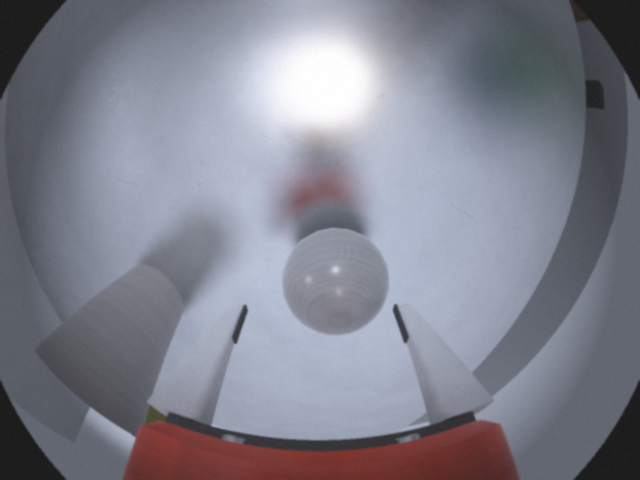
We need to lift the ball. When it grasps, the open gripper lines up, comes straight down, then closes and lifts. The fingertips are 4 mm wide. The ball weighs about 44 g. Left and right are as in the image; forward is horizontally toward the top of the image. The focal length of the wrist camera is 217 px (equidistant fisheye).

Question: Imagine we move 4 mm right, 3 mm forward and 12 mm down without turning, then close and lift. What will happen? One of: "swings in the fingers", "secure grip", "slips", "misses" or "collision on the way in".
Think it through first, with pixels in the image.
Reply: Open fingertips: (260, 287) and (395, 285)
Their height above the table: 31 mm
Way in: clear.
The fingers overlap it by 21 mm from their tips.
Width at the pads: 50 mm
Once gripped, the pads press on it about 10° from head-on.
Weight: about 44 g
Center of mass: (335, 281), 1 mm horizontally from the middle of where it's gripped
The pads can hold that.
Answer: secure grip

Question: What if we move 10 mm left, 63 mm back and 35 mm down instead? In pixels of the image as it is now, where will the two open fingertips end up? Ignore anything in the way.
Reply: (263, 334) and (350, 335)

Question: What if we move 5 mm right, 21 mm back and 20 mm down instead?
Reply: (271, 310) and (384, 309)
